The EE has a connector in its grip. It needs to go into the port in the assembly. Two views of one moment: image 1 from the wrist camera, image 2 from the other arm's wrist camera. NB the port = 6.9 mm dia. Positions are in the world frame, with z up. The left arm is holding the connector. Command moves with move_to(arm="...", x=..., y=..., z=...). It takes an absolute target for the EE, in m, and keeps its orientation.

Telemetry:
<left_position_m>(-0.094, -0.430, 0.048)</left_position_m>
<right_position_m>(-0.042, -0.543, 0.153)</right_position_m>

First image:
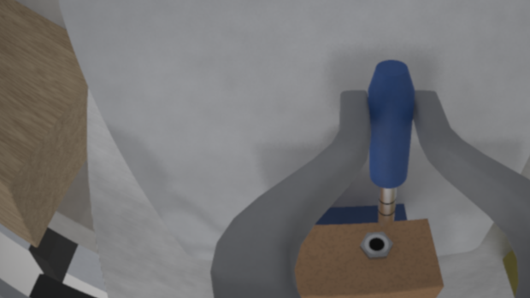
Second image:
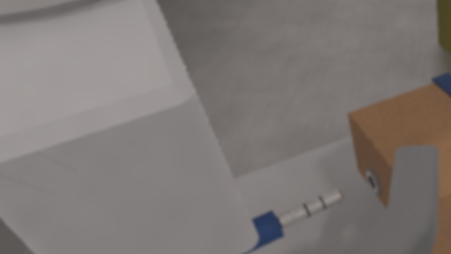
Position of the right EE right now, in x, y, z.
(-0.042, -0.543, 0.153)
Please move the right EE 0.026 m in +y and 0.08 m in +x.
move_to(arm="right", x=0.038, y=-0.517, z=0.153)
